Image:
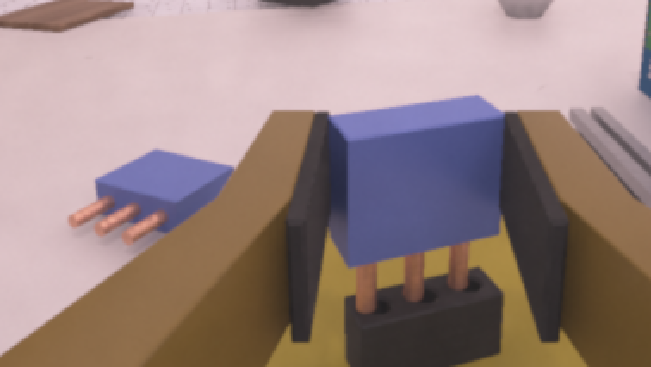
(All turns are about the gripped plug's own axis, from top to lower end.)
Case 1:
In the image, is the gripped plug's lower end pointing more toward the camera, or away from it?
Away
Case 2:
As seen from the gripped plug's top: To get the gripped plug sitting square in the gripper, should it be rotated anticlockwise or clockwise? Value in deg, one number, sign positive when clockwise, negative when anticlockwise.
+22.1
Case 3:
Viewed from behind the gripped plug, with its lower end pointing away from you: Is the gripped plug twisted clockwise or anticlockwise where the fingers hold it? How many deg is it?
22.1 degrees anticlockwise
